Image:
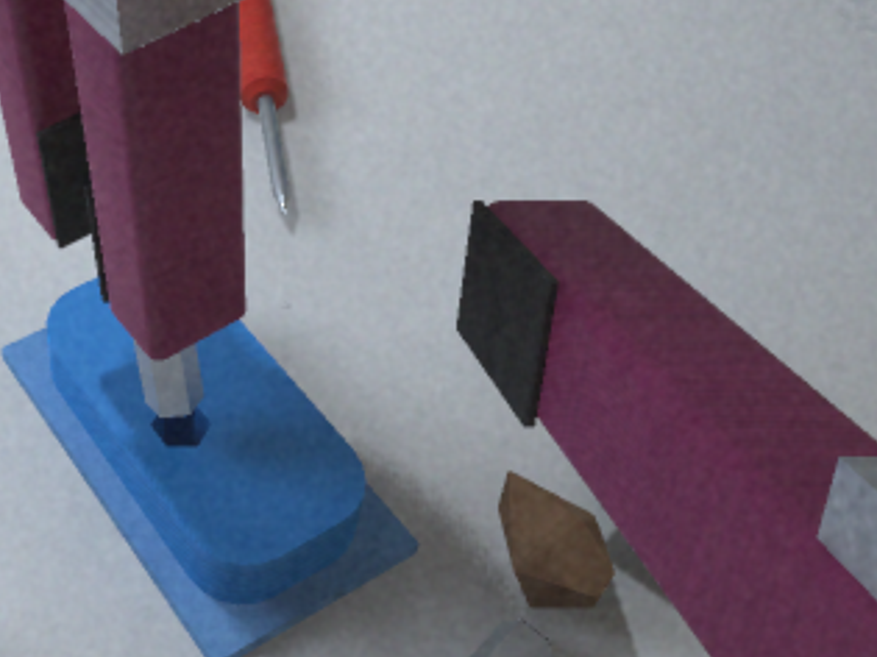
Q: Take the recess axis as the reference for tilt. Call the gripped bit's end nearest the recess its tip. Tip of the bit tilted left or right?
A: Right
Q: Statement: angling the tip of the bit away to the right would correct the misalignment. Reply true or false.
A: false
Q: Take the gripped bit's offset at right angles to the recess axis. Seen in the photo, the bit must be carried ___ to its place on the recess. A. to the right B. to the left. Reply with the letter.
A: A
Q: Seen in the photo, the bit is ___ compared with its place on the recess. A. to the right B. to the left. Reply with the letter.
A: B
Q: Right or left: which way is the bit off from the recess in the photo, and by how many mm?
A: Left, 0.9 mm
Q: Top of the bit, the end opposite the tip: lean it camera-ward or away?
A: Camera-ward
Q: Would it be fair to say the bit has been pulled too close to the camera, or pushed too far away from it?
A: pulled
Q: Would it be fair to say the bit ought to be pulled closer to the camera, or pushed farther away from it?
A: pushed
